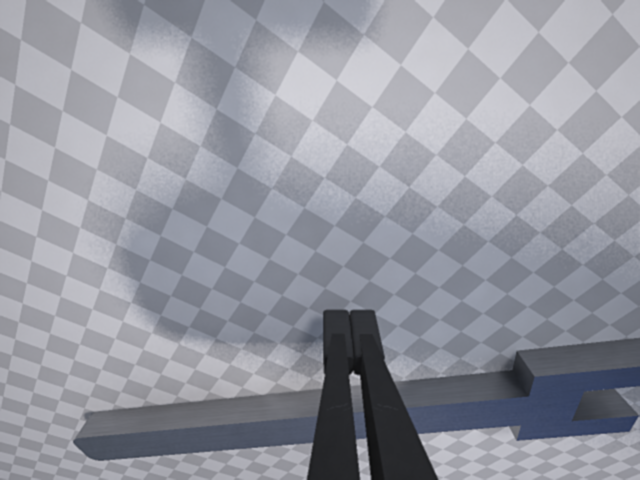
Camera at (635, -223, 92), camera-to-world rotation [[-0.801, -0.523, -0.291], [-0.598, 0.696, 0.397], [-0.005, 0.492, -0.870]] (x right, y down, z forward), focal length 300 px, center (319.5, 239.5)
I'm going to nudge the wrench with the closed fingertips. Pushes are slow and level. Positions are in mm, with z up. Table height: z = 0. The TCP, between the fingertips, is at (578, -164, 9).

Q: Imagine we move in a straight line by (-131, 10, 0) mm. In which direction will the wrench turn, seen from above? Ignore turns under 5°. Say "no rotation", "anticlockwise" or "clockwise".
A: clockwise

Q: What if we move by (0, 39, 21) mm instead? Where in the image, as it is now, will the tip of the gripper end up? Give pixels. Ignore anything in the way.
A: (285, 422)

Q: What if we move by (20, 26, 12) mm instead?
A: (261, 360)

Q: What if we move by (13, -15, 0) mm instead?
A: (346, 276)
